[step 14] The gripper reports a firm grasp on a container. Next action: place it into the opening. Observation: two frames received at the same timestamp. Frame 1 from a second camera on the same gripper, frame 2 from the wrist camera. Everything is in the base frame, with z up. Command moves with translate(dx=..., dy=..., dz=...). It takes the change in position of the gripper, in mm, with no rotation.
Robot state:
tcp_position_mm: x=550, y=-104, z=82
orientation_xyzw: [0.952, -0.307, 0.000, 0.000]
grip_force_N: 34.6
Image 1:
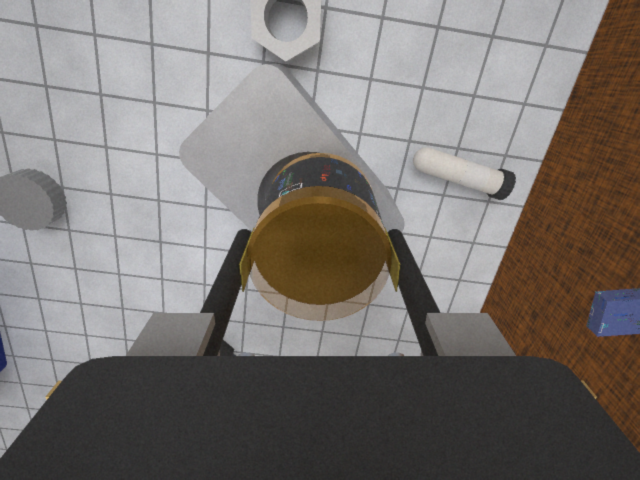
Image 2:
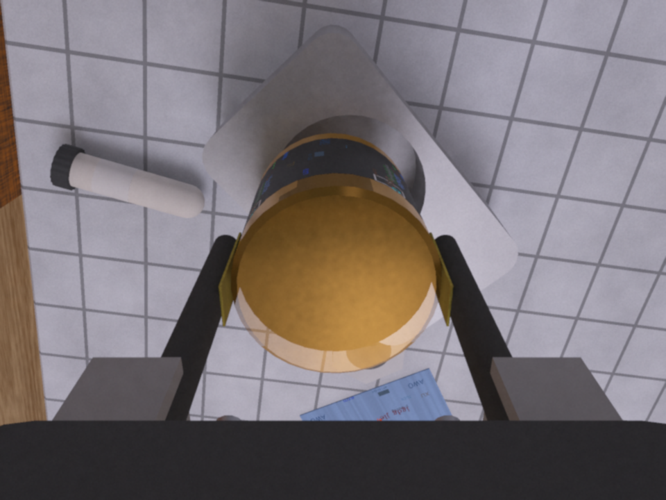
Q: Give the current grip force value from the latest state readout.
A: 34.6 N

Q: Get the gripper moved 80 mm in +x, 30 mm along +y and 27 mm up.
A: translate(dx=80, dy=30, dz=27)
